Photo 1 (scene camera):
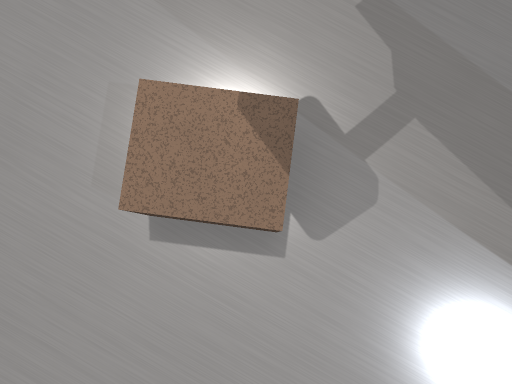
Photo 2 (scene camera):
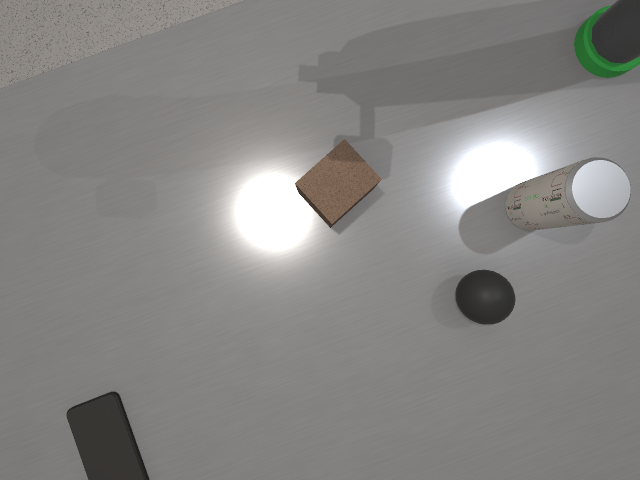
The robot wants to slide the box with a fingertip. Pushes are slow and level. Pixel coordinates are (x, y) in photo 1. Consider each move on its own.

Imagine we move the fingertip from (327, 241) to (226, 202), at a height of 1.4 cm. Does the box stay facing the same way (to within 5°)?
No

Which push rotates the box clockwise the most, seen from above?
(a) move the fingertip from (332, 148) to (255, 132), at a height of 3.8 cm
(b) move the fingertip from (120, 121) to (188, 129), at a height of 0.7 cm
(b)

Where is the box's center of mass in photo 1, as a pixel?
(215, 163)

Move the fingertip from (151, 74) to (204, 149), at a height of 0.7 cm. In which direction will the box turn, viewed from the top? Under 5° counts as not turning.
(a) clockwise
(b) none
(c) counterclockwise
c

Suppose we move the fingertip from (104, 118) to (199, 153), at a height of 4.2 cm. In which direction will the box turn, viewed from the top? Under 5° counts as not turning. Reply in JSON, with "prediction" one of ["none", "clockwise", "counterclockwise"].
{"prediction": "none"}
